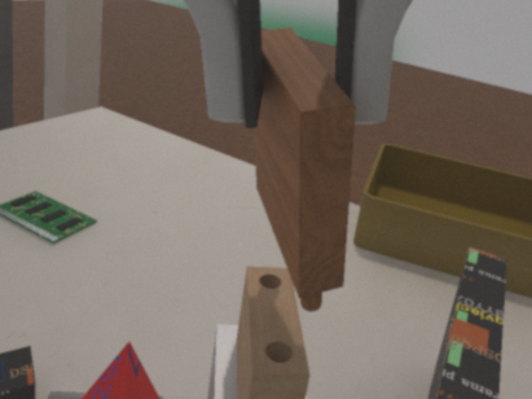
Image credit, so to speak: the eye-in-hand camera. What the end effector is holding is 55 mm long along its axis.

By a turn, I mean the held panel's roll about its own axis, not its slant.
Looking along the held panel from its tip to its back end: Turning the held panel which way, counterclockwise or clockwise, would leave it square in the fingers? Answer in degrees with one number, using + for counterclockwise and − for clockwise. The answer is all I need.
19

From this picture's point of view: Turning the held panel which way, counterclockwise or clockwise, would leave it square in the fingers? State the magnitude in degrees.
Clockwise, 19°

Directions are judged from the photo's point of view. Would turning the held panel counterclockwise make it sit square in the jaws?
No

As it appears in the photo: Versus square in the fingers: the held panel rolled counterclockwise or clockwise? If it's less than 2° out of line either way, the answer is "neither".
Counterclockwise
